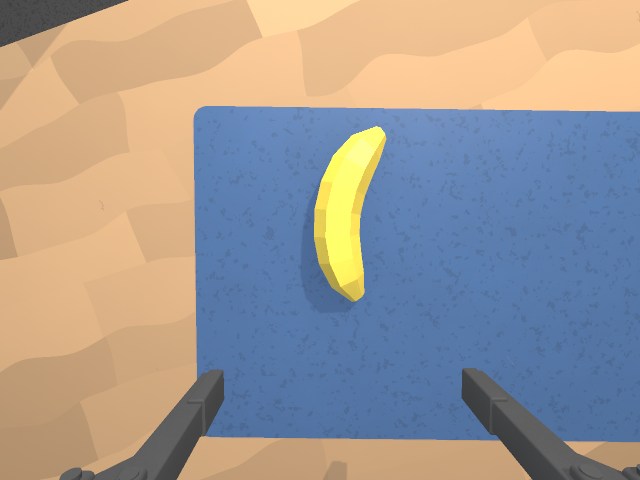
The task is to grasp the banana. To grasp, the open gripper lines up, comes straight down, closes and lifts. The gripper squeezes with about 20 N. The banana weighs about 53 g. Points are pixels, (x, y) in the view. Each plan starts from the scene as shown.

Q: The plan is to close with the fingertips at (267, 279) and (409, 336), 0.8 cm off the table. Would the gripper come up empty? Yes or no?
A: Yes

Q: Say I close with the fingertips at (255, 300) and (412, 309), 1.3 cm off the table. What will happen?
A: A finger catches its edge, and pushes it aside.
